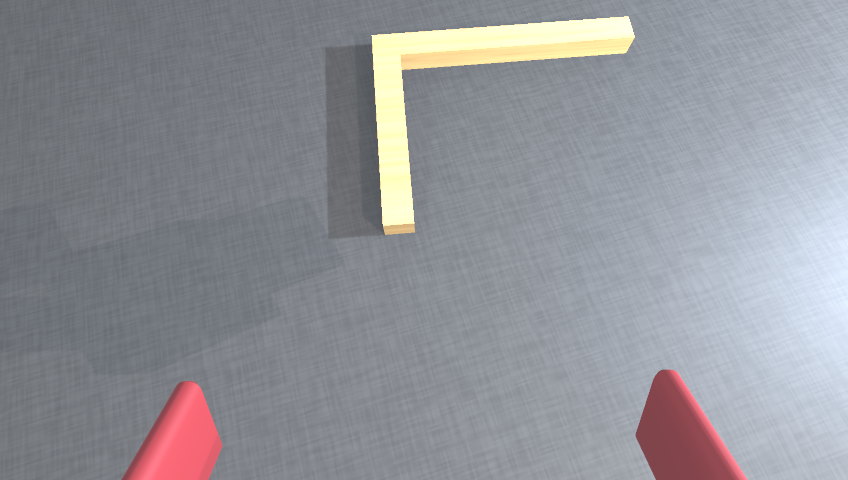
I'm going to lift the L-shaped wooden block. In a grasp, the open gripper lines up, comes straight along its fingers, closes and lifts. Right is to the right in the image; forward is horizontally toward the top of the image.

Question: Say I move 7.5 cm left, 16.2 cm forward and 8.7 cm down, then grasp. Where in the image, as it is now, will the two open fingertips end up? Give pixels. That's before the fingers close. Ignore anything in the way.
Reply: [192, 81] and [376, 77]

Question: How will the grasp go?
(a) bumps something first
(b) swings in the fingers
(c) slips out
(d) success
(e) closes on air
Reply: a

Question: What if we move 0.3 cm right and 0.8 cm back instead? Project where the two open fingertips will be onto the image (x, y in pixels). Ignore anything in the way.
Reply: [223, 453] and [662, 443]

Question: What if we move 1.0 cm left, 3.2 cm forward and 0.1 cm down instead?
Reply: [196, 278] and [579, 269]

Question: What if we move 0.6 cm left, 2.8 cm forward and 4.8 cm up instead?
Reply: [66, 216] and [709, 200]

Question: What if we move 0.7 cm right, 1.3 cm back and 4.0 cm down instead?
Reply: [289, 458] and [612, 451]

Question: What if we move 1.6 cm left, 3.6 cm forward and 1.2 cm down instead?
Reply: [195, 274] and [543, 266]

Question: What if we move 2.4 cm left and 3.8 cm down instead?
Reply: [190, 411] and [509, 403]

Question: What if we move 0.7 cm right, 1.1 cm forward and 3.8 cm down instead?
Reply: [294, 372] and [605, 365]

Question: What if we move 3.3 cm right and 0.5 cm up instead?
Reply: [358, 413] and [808, 402]
